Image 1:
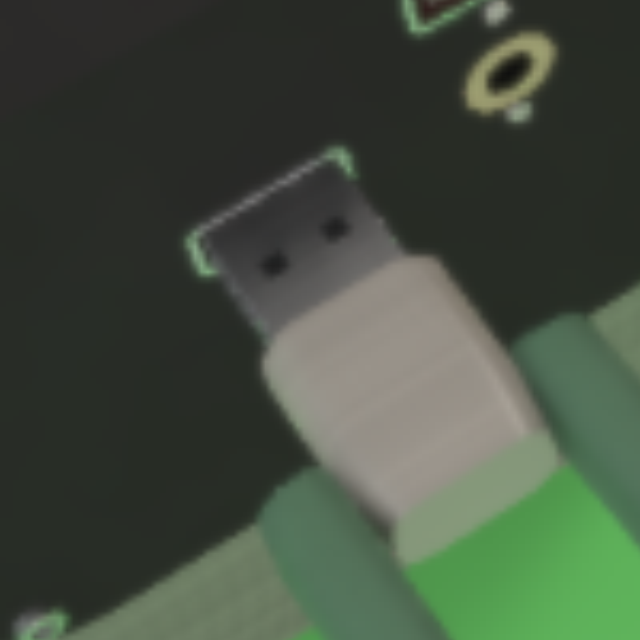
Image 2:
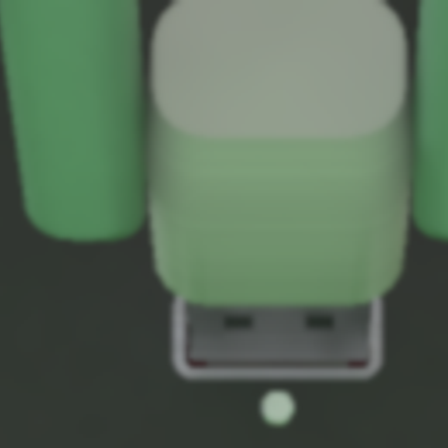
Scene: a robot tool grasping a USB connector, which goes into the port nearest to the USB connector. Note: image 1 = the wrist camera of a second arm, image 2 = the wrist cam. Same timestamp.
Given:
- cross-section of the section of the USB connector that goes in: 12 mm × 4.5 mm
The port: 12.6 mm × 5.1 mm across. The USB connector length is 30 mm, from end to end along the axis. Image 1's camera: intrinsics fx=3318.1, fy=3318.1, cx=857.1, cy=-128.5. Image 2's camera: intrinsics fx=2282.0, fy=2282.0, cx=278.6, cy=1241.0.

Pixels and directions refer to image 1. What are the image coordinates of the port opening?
x=272, y=211
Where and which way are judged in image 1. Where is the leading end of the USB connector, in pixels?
x=274, y=211
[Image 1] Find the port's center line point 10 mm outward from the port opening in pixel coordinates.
x=336, y=302
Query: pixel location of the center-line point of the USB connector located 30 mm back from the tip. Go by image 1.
x=474, y=494
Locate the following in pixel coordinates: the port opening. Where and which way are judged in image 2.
x=277, y=332
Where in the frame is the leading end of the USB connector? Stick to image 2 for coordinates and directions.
x=279, y=329
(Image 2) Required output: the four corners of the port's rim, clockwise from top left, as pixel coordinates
x=184, y=296, x=370, y=296, x=371, y=368, x=184, y=368
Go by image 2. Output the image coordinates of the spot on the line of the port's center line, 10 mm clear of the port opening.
x=277, y=257
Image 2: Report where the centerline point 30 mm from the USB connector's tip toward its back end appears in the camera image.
x=279, y=68
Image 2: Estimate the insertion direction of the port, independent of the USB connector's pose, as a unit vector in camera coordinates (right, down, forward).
[0.00, 0.07, 1.00]
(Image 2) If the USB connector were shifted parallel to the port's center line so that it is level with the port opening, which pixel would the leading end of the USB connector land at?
x=279, y=330
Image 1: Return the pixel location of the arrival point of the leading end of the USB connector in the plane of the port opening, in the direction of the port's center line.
x=273, y=210
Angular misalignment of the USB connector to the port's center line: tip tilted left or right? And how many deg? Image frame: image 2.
0 deg
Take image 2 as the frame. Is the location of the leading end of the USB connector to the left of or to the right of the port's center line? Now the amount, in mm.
0 mm
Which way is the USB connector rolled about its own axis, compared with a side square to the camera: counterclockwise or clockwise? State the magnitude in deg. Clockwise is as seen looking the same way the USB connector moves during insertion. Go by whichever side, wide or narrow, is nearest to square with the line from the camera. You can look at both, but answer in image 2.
0 deg
